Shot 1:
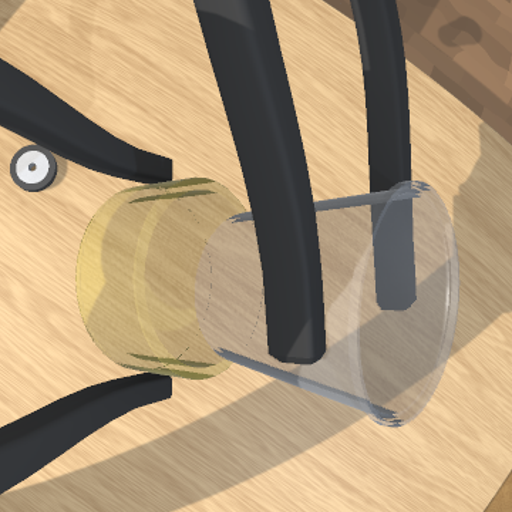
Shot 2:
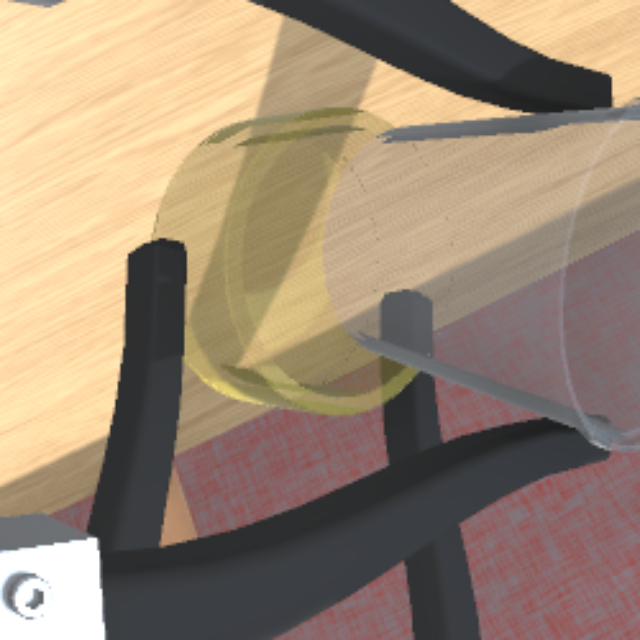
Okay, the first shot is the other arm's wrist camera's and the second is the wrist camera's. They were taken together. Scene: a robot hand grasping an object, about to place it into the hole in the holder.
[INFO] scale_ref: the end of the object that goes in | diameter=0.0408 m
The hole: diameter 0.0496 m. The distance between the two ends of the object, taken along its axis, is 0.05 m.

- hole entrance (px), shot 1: [208, 278]
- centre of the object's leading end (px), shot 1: [248, 287]
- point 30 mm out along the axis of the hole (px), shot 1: [301, 278]
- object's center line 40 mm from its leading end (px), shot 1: [378, 301]
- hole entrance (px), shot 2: [350, 261]
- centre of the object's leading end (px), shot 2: [405, 241]
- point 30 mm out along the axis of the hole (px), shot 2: [476, 262]
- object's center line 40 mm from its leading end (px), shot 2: [600, 268]
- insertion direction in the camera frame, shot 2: [-0.79, 0.02, 0.62]
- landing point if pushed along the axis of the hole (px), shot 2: [362, 242]
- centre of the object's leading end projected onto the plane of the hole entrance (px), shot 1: [216, 287]
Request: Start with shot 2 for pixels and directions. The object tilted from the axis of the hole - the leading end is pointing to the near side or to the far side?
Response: near side
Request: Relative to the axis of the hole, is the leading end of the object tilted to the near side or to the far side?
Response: near side
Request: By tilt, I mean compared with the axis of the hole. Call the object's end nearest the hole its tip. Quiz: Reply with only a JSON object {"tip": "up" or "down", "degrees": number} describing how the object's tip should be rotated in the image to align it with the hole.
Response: {"tip": "down", "degrees": 6}
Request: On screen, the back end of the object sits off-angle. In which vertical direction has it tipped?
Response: Down
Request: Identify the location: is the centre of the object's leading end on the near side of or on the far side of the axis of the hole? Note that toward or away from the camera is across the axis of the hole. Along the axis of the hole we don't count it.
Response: far side
